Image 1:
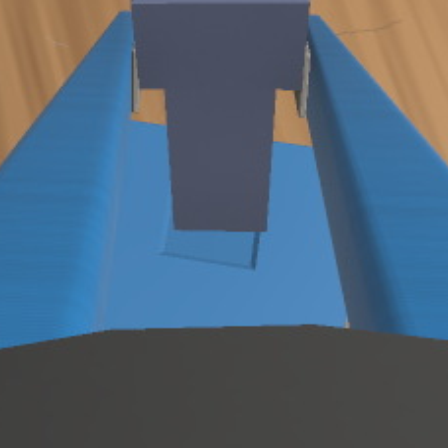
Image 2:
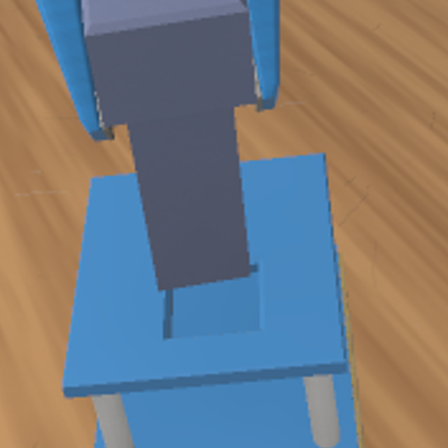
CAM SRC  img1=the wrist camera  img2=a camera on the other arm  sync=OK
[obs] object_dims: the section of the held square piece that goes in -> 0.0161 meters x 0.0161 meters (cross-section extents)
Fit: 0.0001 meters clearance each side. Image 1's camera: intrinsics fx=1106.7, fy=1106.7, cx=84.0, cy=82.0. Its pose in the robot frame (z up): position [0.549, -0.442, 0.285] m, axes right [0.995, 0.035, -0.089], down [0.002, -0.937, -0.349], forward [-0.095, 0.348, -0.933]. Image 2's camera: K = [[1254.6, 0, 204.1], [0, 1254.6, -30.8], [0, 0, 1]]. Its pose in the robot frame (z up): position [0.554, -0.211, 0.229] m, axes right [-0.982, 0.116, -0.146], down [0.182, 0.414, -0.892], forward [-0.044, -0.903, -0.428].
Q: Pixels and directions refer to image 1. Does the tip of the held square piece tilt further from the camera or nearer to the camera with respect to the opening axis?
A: Nearer

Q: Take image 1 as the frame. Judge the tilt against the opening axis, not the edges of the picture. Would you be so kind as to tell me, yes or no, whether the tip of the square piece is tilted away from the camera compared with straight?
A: No

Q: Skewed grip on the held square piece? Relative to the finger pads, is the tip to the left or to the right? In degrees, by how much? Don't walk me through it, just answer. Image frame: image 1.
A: Right, 2°

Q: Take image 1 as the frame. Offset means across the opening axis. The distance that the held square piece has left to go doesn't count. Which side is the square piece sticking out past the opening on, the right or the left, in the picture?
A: right

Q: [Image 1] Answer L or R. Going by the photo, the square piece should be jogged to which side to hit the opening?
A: L

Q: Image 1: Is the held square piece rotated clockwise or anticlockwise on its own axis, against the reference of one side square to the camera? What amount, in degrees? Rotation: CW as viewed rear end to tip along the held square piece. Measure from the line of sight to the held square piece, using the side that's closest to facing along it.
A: 0°

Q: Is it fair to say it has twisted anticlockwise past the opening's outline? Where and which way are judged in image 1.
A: Yes
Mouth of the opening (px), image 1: (213, 216)
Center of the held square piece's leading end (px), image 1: (220, 191)
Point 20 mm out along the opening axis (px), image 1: (217, 178)
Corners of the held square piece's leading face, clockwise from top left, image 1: (176, 153), (265, 154), (266, 232), (173, 230)
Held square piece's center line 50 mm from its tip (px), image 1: (220, 11)
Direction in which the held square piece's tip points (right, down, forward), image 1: [0.10, 0.59, 0.80]
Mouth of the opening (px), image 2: (214, 296)
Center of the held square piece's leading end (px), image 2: (198, 245)
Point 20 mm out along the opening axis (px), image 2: (197, 213)
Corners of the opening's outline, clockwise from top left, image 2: (171, 268), (257, 259), (259, 326), (168, 335)
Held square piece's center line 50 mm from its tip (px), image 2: (169, 44)
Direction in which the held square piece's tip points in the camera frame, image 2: [0.09, 0.75, 0.66]
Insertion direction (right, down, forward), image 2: [0.15, 0.85, 0.51]
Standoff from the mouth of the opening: 13.0 mm
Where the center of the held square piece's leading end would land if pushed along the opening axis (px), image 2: (209, 298)
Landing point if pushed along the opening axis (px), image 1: (217, 215)
